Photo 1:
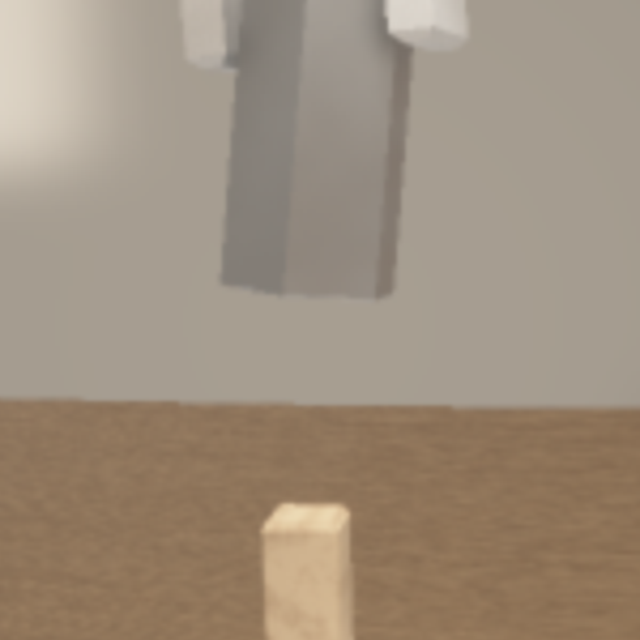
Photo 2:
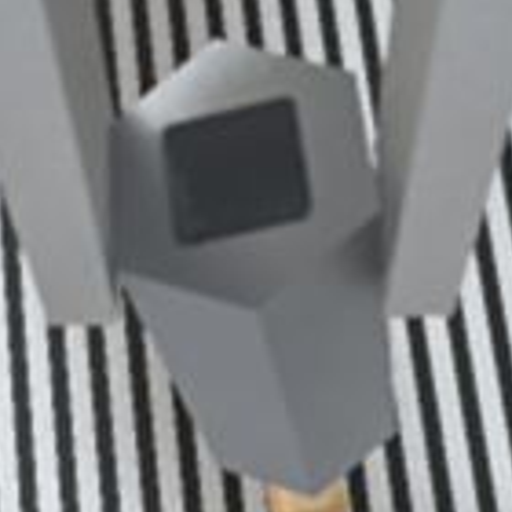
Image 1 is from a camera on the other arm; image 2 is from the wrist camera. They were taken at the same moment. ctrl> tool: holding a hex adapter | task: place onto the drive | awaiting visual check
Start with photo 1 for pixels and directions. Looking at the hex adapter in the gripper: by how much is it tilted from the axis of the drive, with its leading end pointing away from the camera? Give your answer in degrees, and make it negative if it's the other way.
0

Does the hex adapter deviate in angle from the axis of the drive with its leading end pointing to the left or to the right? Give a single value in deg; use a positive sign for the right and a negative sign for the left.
-7

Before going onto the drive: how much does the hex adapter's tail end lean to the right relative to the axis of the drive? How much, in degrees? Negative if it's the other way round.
7

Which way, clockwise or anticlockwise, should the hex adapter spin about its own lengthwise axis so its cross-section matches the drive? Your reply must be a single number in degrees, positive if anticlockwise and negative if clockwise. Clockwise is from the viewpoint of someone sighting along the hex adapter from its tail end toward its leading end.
4

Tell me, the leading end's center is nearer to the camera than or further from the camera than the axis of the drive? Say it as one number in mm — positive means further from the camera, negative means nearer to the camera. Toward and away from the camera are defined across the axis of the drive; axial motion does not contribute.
2

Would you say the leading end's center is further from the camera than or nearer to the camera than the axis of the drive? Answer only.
further
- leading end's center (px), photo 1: (308, 290)
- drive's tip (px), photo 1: (305, 512)
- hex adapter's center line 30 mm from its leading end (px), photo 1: (327, 41)
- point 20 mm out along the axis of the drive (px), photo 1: (299, 349)
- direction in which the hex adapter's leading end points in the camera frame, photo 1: [-0.08, 0.99, 0.11]
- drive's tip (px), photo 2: (304, 484)
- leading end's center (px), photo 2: (299, 402)
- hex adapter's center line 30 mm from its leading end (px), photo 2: (251, 230)
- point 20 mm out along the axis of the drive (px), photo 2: (303, 411)
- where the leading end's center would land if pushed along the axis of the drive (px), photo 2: (302, 502)
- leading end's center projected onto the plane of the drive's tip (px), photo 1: (315, 507)
